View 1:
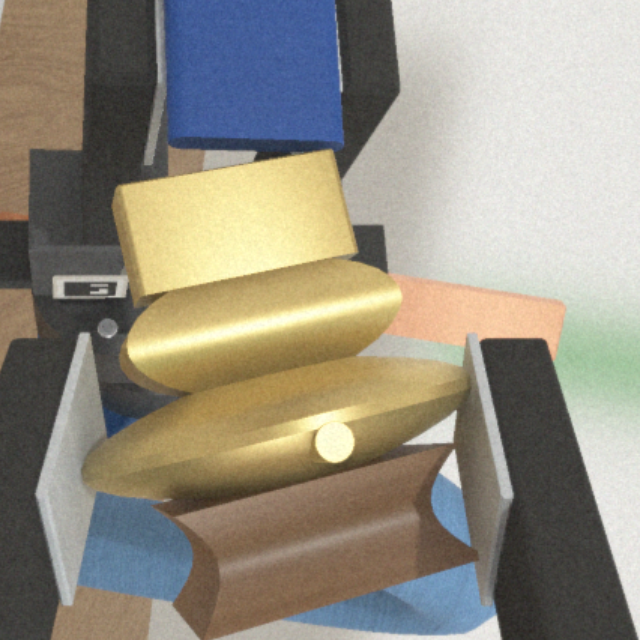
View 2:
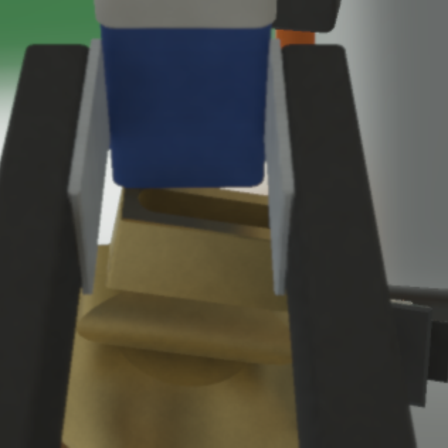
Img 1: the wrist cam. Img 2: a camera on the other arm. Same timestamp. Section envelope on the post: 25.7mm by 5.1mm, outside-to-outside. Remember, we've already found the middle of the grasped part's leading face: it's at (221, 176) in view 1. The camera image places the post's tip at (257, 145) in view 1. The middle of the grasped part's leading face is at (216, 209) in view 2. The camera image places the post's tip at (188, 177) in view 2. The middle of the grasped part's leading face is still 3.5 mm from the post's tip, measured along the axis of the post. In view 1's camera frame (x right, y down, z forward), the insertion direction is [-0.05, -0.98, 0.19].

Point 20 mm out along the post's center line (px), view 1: (263, 280)
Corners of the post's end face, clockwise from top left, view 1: (171, 136), (346, 141), (336, 153), (167, 148)
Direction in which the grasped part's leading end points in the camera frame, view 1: [-0.23, -0.97, 0.10]
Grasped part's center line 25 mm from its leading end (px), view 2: (188, 311)
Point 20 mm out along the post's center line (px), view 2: (189, 259)
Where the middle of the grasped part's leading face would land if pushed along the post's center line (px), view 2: (216, 193)
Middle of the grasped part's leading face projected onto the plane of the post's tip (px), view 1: (220, 153)
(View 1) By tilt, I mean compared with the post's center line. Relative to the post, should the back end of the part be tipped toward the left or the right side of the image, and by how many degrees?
Toward the left side, 11 degrees
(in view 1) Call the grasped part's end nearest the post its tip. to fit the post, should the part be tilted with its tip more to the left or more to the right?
right
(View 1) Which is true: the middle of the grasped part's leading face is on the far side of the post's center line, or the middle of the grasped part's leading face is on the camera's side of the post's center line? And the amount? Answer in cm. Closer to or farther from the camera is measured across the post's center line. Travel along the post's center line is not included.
0.31 cm to the far side
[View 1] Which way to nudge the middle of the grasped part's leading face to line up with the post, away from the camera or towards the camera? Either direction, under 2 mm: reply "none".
Towards
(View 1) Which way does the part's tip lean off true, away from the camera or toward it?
Toward
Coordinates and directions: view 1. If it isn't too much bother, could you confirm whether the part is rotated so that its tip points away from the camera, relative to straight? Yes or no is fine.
No
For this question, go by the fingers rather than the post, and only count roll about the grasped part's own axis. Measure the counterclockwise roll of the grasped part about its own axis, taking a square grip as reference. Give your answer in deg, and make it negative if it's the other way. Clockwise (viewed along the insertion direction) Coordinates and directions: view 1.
-14
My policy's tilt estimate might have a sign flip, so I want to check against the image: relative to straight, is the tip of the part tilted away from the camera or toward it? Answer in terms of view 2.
The tip is tilted away from the camera.
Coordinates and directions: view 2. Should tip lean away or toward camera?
toward
